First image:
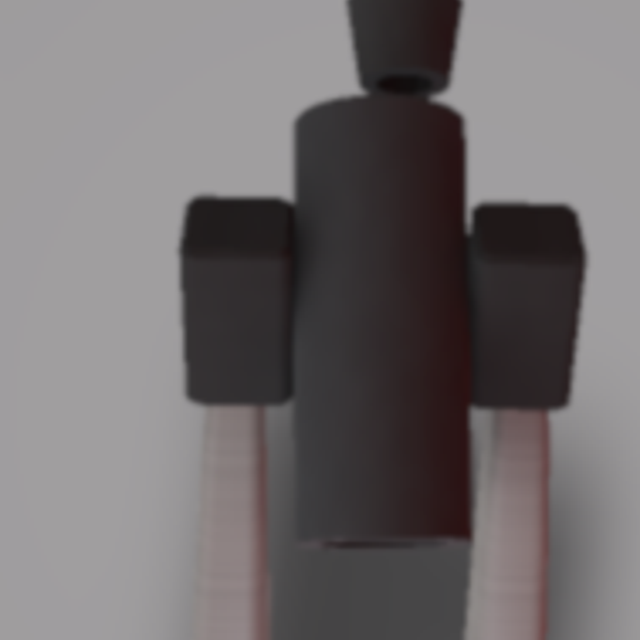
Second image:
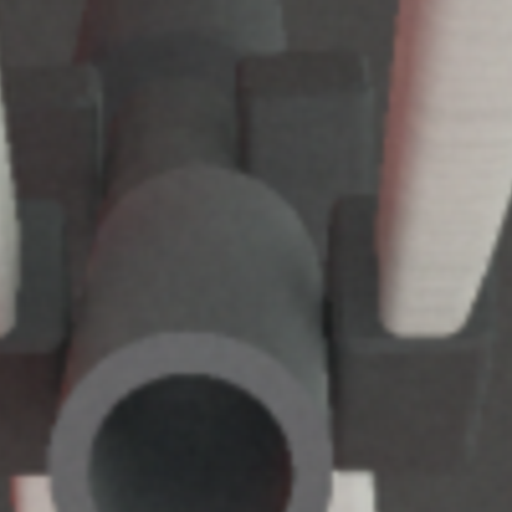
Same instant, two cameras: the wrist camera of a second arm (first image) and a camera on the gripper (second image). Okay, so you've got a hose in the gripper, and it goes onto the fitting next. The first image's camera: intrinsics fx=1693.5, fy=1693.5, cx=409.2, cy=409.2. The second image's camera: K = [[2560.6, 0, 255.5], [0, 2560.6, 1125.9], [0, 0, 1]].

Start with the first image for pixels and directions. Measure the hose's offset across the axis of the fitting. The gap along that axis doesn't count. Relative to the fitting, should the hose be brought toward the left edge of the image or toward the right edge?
It should be brought toward the right edge.
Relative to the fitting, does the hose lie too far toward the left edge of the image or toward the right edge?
It lies too far toward the left edge.
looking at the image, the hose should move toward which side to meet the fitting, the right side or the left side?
the right side
